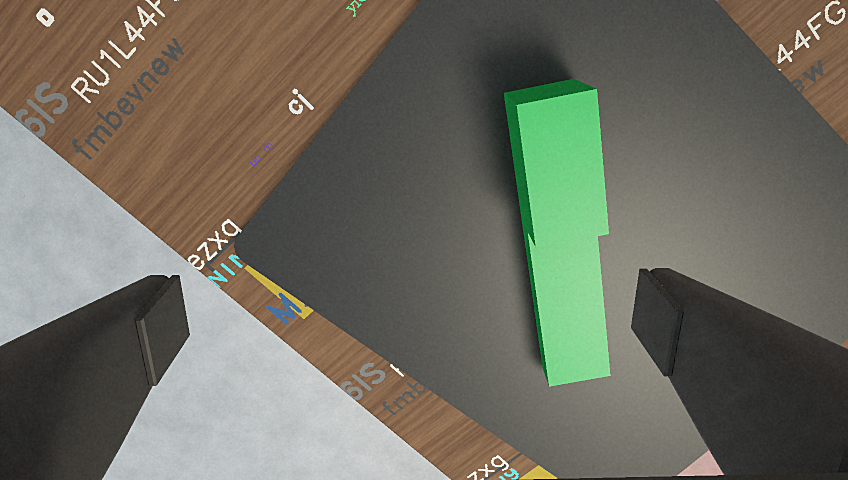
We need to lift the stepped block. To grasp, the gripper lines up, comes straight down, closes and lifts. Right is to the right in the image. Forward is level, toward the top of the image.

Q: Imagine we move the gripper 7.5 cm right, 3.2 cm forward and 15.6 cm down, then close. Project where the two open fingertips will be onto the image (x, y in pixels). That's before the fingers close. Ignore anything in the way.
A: (463, 74) and (684, 73)

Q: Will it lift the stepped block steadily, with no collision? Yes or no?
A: No
